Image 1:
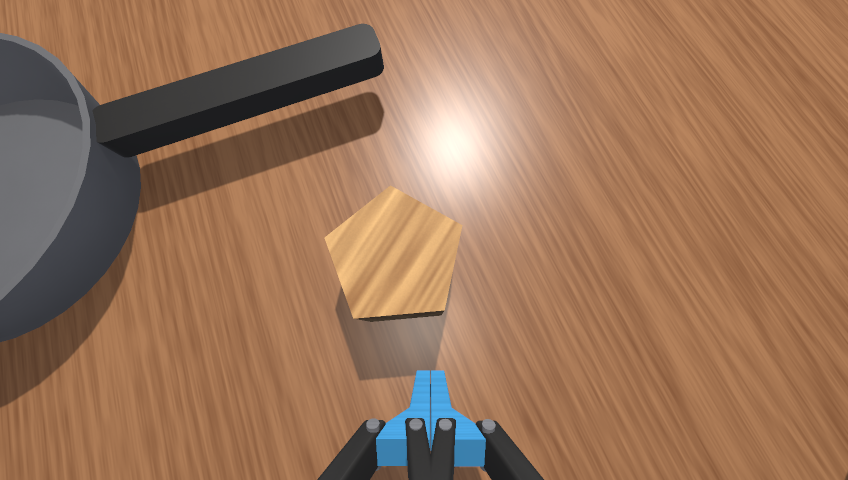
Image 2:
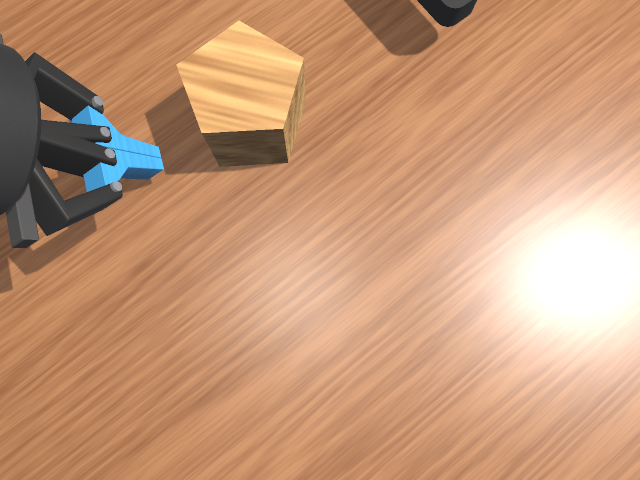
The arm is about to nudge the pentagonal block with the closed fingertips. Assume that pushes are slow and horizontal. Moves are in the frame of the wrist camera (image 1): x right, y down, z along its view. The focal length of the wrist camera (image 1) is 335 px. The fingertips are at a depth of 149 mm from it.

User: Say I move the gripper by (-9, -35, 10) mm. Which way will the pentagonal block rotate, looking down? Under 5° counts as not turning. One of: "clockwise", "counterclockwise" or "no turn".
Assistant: no turn

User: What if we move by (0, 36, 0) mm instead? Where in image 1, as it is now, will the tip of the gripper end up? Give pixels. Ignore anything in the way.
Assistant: (430, 463)

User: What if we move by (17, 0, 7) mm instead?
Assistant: (467, 376)

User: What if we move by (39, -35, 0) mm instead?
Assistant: (519, 303)
